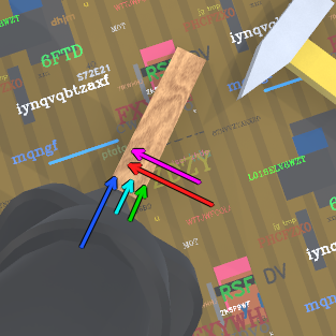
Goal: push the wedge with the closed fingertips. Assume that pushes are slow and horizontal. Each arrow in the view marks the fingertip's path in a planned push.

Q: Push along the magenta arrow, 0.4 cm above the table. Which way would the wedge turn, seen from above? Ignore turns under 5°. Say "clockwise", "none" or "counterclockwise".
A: clockwise
